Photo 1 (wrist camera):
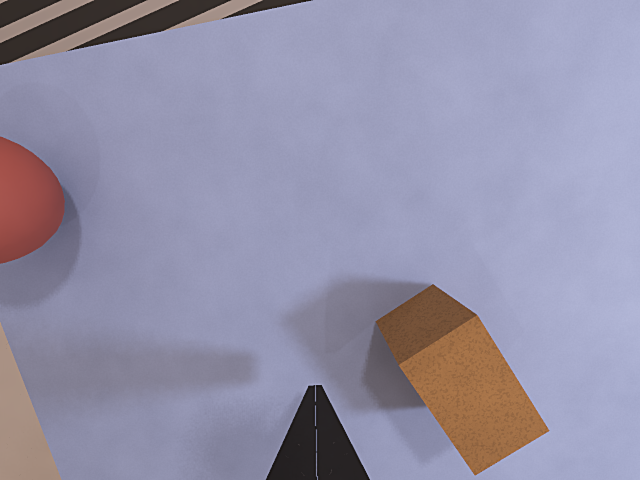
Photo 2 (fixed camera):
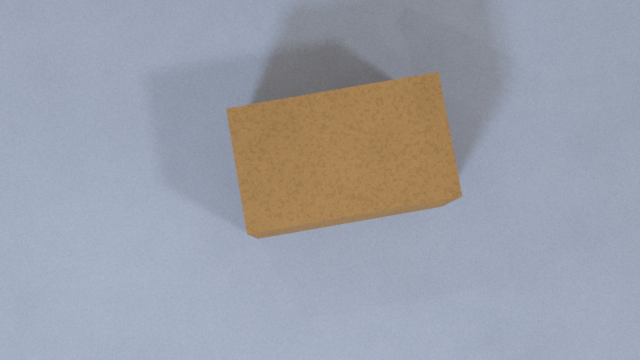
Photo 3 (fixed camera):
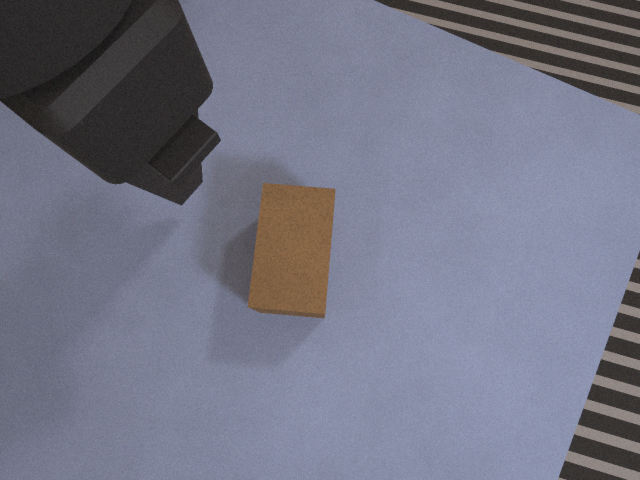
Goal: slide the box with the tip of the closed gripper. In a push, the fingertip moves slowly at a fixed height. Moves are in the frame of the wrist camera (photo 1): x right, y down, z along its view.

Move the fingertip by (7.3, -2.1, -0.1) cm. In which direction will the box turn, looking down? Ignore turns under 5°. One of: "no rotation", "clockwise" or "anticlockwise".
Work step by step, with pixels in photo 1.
The push goes from (315, 400) to (467, 356).
In photo 1, it goes mostly right.
The center of mass is at (451, 369). Projected to the push's height, it's at (457, 376).
The push's line passes above the center of mass.
Pushing right, above the center of mass, turns it clockwise.
Answer: clockwise

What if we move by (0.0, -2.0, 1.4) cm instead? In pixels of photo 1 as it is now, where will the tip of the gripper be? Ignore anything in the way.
(315, 346)

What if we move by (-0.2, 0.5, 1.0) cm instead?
(312, 399)

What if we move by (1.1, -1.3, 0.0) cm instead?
(338, 374)
